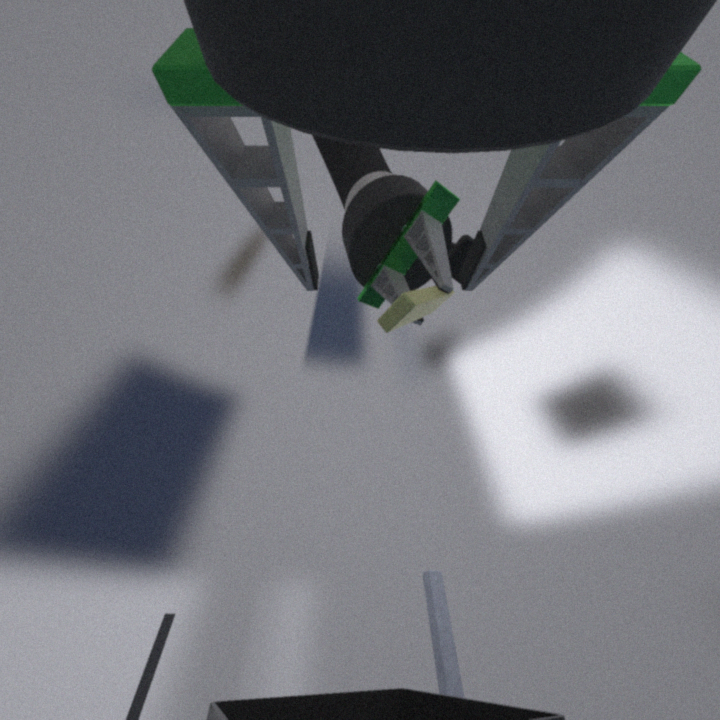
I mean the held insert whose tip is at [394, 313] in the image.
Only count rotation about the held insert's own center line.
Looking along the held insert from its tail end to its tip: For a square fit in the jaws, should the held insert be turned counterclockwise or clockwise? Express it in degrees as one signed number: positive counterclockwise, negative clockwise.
-6

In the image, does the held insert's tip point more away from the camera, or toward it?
toward
